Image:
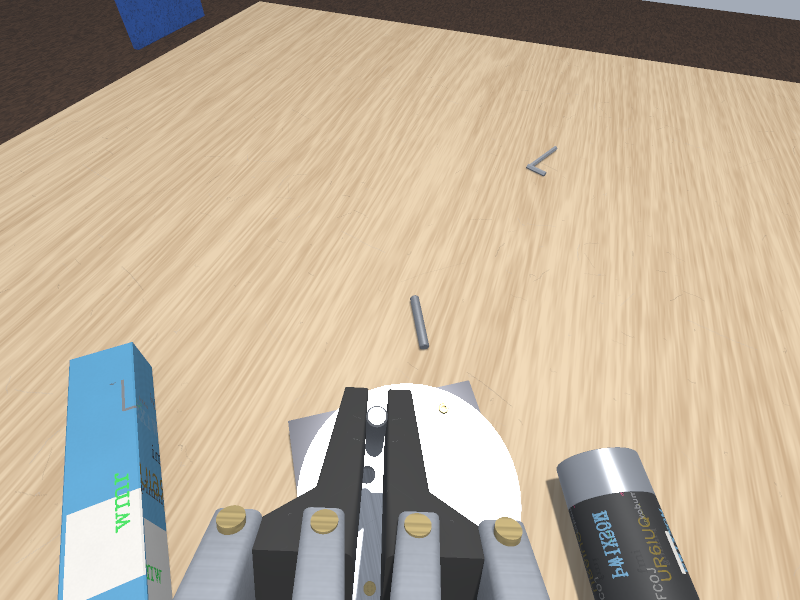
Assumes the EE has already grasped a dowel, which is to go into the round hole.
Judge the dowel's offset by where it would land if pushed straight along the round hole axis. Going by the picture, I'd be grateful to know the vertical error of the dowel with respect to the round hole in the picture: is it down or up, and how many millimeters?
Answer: Up, 1 mm
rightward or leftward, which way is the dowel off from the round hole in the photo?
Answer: rightward
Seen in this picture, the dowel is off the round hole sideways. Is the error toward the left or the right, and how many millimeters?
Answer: Toward the right, 2 mm
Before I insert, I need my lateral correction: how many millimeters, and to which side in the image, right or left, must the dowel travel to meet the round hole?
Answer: 2 mm, left
